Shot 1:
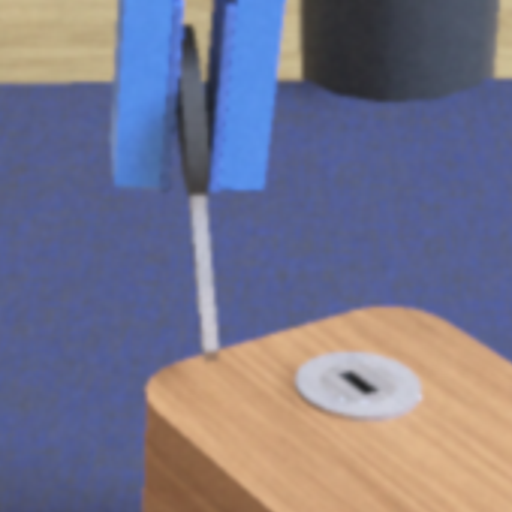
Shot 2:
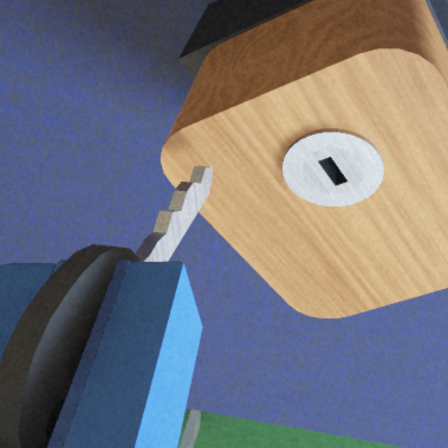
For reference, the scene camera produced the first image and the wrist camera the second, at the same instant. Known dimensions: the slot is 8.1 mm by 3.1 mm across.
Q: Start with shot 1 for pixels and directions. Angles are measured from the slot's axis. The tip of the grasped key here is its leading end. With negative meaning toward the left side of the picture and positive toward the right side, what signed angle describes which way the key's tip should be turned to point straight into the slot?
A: -8°
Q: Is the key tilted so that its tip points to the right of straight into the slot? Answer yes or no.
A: yes
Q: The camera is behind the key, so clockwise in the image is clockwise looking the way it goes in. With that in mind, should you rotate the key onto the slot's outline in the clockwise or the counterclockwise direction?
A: Rotate it in the counterclockwise direction.
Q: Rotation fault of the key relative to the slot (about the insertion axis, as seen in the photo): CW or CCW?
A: CW
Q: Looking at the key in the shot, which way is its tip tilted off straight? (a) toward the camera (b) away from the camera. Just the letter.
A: a
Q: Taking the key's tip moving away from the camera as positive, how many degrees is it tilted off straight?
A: -8°
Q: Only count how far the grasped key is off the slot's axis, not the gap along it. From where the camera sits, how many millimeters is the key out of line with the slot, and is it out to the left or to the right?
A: 25.5 mm, to the left
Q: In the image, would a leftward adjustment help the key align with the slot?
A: No
